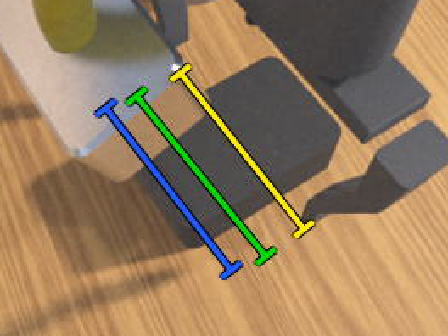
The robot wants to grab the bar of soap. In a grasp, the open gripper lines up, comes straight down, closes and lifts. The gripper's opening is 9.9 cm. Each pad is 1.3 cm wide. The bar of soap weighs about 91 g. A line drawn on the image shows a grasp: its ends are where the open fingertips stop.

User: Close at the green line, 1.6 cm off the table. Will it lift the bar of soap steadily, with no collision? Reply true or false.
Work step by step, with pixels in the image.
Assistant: Open fingertips: (136, 96) and (265, 256)
Way in: clear.
The fingers overlap it by 0.8 cm from their tips.
Width at the pads: 5.4 cm
Once gripped, the pads press on it head-on.
Weight: about 91 g
Center of mass: (232, 151), 2.1 cm horizontally from the middle of where it's gripped
The pads can hold that.
Answer: true
